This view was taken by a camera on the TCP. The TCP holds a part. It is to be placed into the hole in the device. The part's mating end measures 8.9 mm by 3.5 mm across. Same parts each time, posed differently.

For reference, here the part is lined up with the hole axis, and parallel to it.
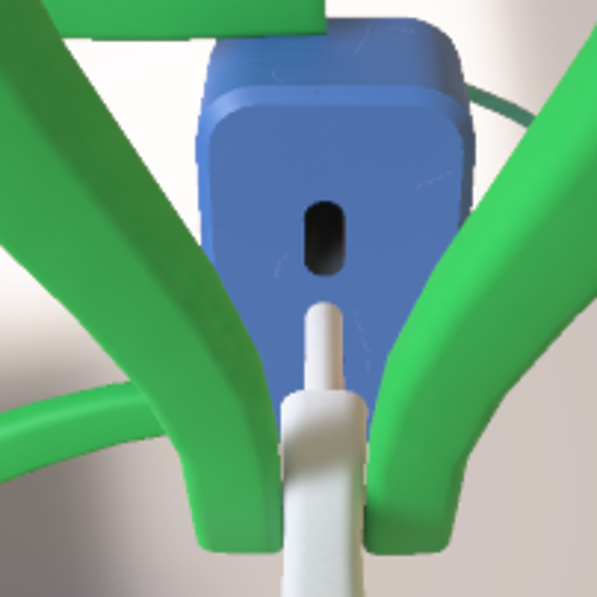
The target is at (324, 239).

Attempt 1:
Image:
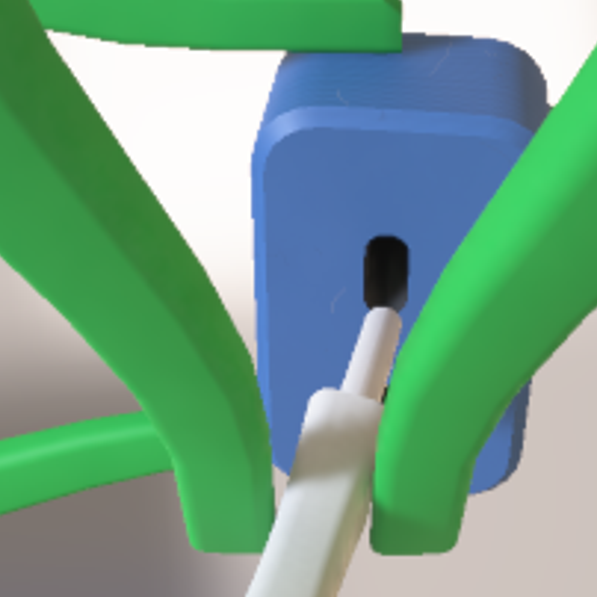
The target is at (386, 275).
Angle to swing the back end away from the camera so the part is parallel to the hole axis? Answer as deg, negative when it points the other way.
-1
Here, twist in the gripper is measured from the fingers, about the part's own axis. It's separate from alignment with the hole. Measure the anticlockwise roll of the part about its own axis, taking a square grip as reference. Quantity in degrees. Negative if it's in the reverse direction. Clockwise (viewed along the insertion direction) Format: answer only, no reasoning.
-9

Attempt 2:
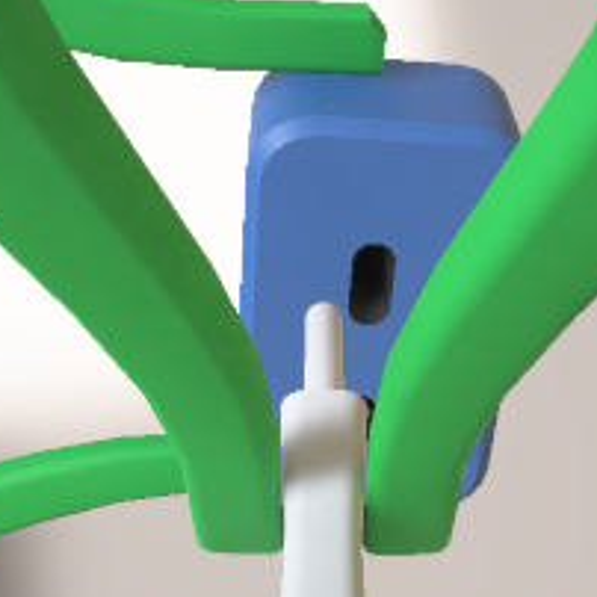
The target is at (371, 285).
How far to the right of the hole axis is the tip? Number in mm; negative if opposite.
-5.1
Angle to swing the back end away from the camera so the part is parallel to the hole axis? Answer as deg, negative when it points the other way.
-5
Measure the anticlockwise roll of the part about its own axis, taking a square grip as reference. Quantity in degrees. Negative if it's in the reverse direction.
0

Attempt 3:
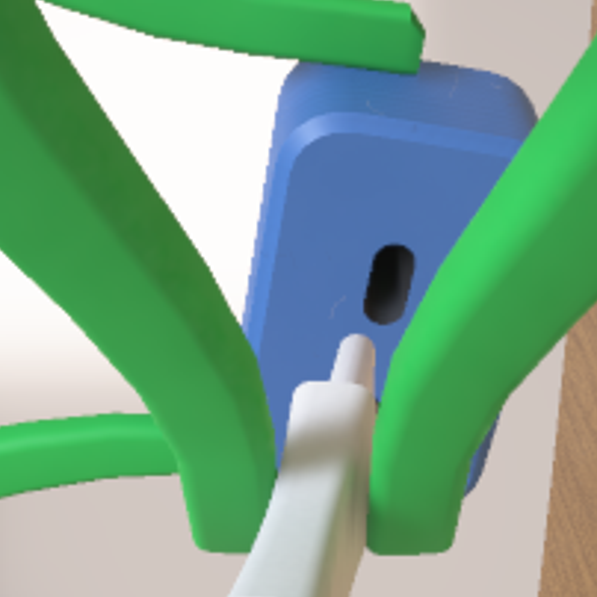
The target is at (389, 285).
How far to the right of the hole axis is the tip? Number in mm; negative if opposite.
-3.9
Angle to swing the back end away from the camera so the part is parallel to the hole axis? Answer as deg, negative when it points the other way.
8
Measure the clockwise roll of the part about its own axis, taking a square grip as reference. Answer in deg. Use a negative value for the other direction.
0

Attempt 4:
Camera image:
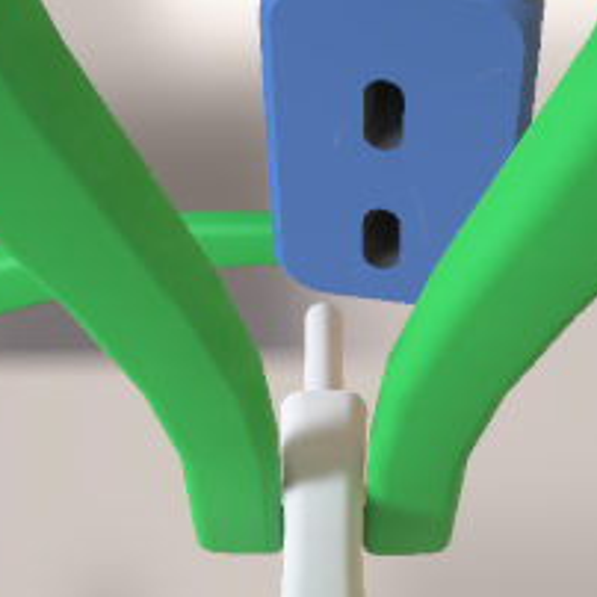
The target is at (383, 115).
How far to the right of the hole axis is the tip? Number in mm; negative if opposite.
-0.3
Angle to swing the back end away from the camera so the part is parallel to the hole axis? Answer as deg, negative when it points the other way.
13
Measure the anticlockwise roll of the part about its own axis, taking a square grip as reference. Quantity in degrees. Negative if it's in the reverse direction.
0

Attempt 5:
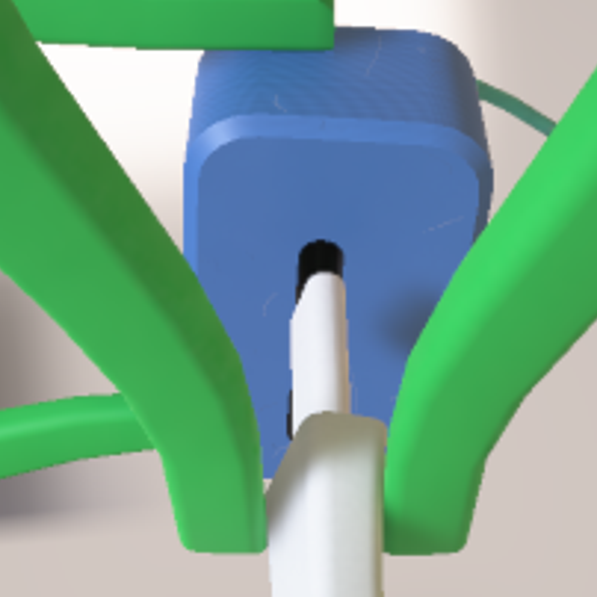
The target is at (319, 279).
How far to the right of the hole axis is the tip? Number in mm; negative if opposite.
-0.2
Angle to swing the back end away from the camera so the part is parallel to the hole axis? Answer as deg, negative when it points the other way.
-11
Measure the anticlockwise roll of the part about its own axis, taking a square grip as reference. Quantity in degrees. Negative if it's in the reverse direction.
-16

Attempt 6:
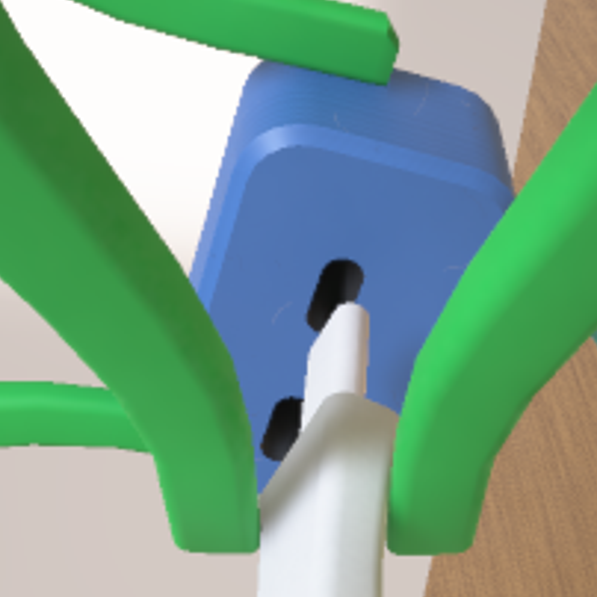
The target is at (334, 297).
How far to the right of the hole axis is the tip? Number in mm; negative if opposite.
0.4
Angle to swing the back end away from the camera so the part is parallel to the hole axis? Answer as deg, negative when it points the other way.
-1
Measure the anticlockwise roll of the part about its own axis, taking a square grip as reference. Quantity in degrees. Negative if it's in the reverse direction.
-26

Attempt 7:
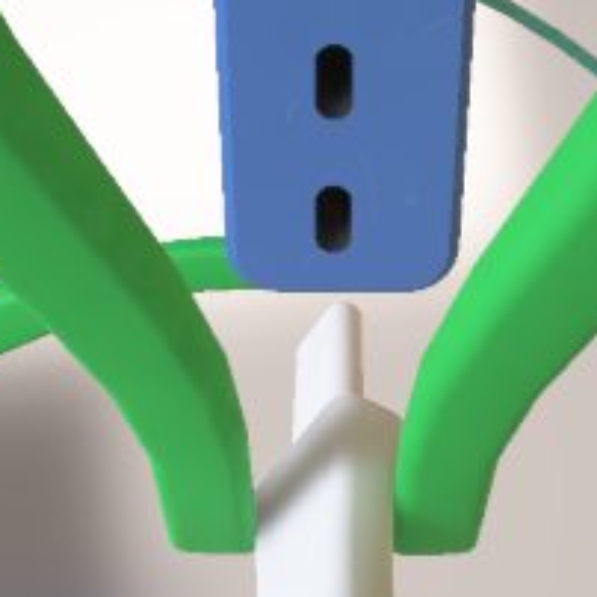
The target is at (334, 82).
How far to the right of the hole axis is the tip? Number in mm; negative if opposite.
-0.7
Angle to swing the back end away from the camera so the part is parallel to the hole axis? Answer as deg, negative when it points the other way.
-2
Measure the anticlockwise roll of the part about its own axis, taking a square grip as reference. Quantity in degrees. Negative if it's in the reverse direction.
-31
